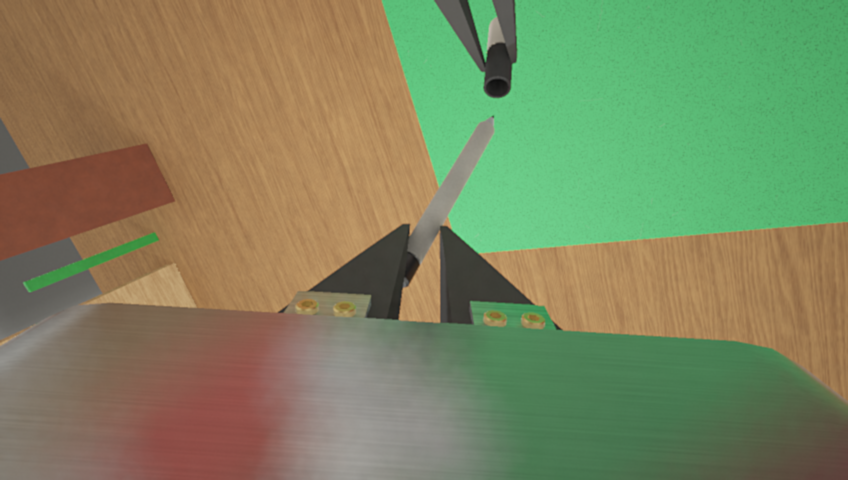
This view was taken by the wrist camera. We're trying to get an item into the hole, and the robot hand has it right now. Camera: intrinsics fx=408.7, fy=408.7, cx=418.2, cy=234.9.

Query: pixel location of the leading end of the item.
[493, 116]
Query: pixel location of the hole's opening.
[497, 87]
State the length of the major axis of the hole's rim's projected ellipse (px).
23 px
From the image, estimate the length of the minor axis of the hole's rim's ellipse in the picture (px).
18 px
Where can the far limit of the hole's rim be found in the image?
[496, 96]
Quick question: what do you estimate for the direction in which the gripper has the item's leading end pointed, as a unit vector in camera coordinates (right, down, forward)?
[0.42, -0.71, 0.56]
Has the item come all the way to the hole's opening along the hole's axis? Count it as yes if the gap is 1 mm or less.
no
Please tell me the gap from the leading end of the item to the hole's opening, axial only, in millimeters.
7 mm
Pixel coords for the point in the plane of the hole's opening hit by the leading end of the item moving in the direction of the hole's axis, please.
[494, 108]
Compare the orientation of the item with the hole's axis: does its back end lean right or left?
left
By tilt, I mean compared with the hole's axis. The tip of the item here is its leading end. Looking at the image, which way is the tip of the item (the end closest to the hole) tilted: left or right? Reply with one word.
right
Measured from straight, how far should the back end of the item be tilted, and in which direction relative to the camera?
10°, away from the camera
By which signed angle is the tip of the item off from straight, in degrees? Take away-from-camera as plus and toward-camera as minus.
+10°
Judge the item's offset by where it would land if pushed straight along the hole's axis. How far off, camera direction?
16 mm too far from the camera.
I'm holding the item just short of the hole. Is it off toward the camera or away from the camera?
It's off away from the camera.
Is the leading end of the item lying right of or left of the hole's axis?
left
